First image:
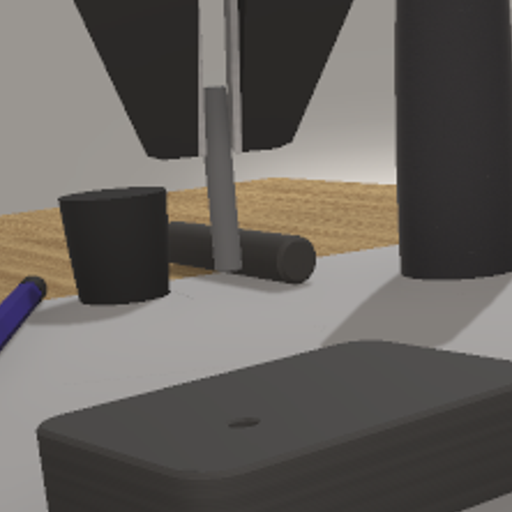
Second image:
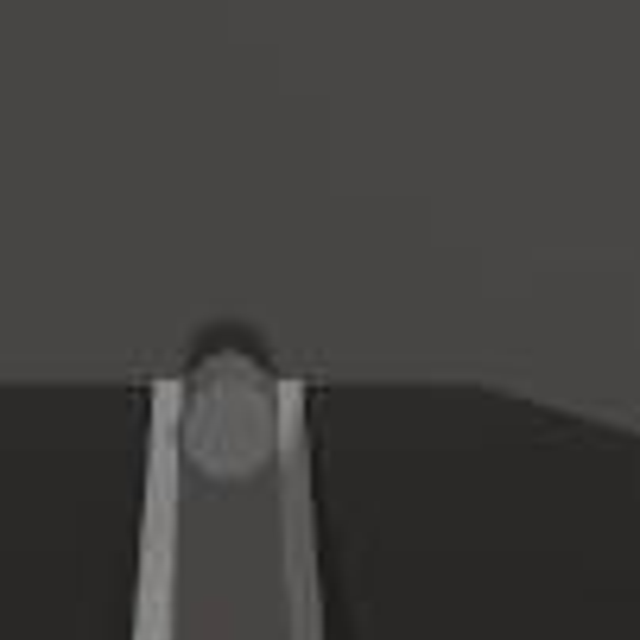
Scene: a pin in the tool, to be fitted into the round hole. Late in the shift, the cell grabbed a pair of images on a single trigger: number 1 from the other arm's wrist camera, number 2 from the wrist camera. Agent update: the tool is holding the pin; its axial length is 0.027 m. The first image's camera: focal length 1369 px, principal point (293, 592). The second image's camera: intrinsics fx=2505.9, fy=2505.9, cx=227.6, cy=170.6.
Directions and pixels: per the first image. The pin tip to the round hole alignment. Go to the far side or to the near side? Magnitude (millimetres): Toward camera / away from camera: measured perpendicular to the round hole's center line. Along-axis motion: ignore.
far side, 0.1 mm
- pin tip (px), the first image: (228, 269)
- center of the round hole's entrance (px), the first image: (242, 422)
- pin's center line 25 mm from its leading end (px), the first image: (212, 98)
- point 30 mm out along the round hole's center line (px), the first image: (224, 231)
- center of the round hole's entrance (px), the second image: (227, 365)
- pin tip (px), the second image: (228, 392)
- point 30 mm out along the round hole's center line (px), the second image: (227, 398)
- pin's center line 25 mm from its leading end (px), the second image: (228, 431)
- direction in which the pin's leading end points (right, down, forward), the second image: [0.00, 0.02, 1.00]
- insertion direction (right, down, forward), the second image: [0.00, 0.02, 1.00]
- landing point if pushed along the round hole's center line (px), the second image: (228, 367)
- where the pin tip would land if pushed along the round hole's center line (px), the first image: (243, 422)
